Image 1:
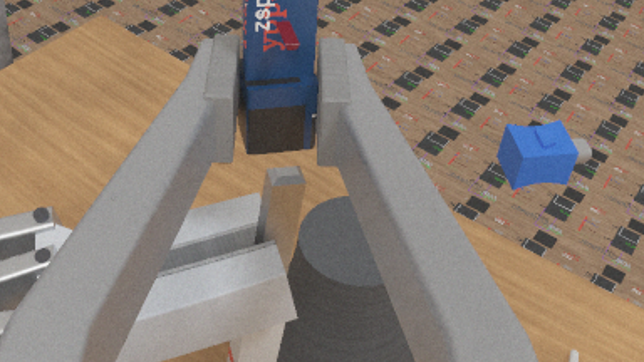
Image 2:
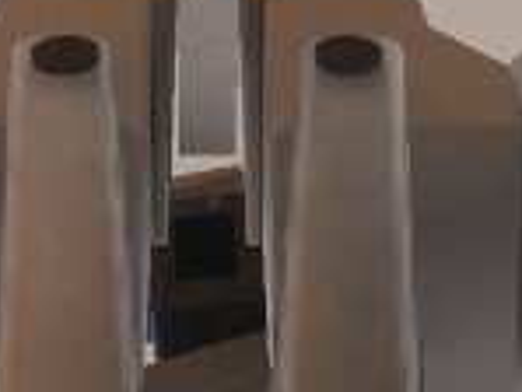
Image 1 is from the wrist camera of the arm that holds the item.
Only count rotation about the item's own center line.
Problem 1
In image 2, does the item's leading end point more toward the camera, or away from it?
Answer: Toward
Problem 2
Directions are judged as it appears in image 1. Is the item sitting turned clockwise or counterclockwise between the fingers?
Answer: Counterclockwise
